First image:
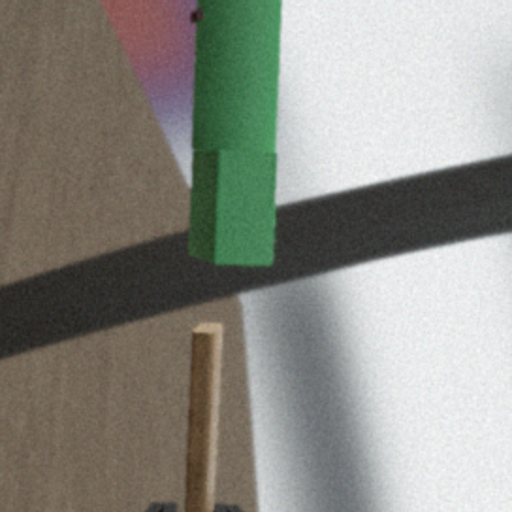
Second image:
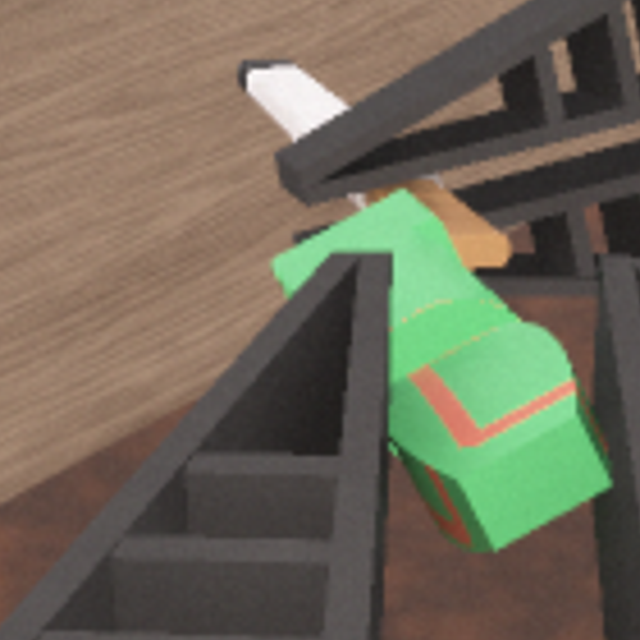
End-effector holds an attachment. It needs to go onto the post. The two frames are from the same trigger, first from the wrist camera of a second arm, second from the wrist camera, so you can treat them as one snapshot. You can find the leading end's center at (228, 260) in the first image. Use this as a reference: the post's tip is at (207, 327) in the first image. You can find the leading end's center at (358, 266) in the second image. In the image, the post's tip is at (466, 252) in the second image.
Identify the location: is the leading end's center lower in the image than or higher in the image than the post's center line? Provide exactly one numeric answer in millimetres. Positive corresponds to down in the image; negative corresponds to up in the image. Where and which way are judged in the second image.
-0.4

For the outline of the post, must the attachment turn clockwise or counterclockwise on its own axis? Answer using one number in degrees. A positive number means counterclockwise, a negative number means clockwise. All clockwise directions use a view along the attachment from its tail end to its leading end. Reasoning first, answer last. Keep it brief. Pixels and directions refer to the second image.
Across its leading end, its midline runs from (290, 303) to (426, 229)
Matched to the post, that would run from (281, 269) to (435, 263)
So it's rolled about 27° counterclockwise
So: -27

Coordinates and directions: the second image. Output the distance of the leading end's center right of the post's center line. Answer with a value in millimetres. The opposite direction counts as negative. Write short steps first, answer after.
Leading end at (358, 266), post at (466, 252)
Gap along the axis ≈ 6.1 mm
Pushed straight on, it lands at (345, 249)
Its miss has a component of 120.7 px left
Scale that way ≈ 14.34 px/mm
Offset = 120.7 / 14.34 = 8.4 mm
So: -8.4

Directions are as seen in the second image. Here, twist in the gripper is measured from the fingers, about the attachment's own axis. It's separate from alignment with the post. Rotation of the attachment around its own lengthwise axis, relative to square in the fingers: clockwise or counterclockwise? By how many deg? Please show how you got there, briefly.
Across its leading end, its midline runs from (290, 303) to (426, 229)
Square in the fingers, that would run from (281, 267) to (435, 264)
So it's rolled about 28° counterclockwise
So: counterclockwise, 28 degrees
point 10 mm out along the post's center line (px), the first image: (212, 227)
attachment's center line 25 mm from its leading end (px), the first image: (238, 29)
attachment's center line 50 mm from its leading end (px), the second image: (527, 472)
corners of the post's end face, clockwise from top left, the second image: (423, 237), (509, 234), (508, 266), (423, 270)
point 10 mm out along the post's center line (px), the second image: (496, 279)
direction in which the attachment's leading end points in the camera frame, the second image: [-0.18, -0.22, 0.96]
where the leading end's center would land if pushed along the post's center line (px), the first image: (225, 316)

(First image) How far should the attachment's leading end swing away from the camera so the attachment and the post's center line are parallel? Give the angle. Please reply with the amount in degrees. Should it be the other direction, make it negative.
0

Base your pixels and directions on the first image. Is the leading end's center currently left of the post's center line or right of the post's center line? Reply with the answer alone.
right

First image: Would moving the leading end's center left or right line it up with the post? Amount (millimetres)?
left, 1.8 mm
